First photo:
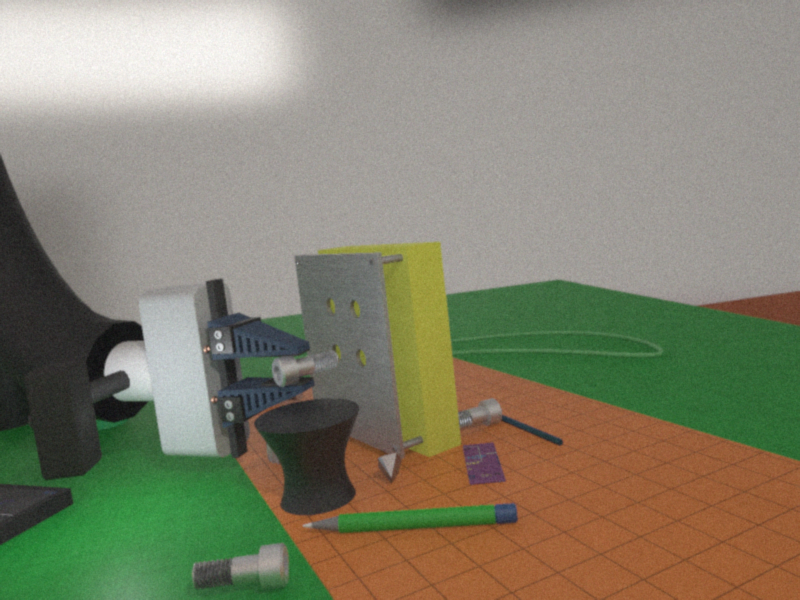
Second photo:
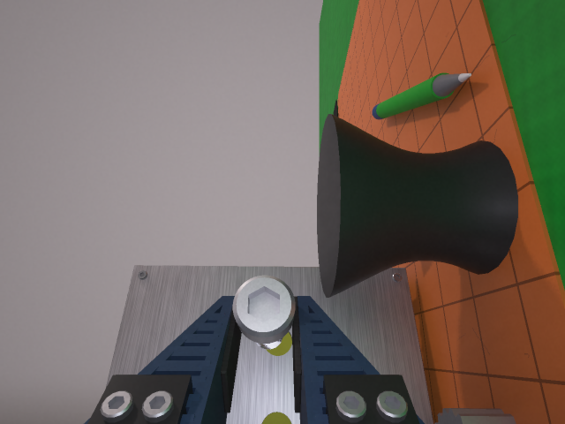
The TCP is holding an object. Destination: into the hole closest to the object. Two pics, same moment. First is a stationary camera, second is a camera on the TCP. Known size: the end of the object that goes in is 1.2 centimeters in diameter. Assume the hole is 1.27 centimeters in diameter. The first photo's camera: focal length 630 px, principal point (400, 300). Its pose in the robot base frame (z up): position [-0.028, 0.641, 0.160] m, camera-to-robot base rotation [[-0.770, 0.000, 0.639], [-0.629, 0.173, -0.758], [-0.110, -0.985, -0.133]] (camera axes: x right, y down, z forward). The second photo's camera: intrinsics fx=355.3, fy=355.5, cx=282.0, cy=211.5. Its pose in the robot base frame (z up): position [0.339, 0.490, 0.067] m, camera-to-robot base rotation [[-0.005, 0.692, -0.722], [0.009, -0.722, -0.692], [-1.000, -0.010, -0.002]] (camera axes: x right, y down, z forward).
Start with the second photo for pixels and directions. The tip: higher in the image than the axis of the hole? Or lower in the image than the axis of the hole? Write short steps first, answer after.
Tip at (268, 333), hole at (277, 340)
Gap along the axis ≈ 19.4 mm
Pushed straight in, it lands at (269, 343)
Its miss has a component of 2.9 px toward the bottom of the picture
Scale that way ≈ 2.38 px/mm
Offset = 2.9 / 2.38 = 1.2 mm
Answer: Lower
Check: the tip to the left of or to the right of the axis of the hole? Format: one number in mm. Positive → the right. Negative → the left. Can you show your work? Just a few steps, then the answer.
Tip at (268, 333), hole at (277, 340)
Gap along the axis ≈ 19.4 mm
Pushed straight in, it lands at (269, 343)
Its miss has a component of 8.1 px to the left
Scale that way ≈ 2.27 px/mm
Offset = 8.1 / 2.27 = 3.6 mm
Answer: -3.6
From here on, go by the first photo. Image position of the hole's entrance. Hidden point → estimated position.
(361, 358)
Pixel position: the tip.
(334, 359)
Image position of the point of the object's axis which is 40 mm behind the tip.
(278, 372)
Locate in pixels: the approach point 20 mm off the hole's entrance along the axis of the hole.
(335, 364)
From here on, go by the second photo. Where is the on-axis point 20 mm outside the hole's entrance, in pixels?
(277, 330)
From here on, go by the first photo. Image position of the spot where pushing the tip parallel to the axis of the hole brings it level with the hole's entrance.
(359, 352)
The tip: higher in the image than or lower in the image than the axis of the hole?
Higher
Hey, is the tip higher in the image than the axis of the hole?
Yes
